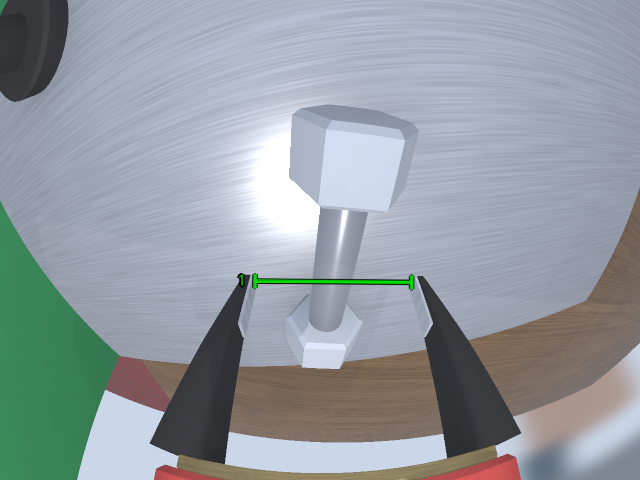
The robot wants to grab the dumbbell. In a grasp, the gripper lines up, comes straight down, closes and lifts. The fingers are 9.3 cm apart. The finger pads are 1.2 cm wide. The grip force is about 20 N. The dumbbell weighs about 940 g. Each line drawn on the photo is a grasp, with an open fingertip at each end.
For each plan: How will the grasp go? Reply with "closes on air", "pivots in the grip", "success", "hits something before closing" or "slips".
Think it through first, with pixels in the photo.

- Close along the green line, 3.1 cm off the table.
Open fingertips: (255, 281) and (411, 282)
Way in: clear.
The fingers overlap it by 0.5 cm from their tips.
They meet a corner or a slope.
That's too steep for friction to hold.
Answer: slips
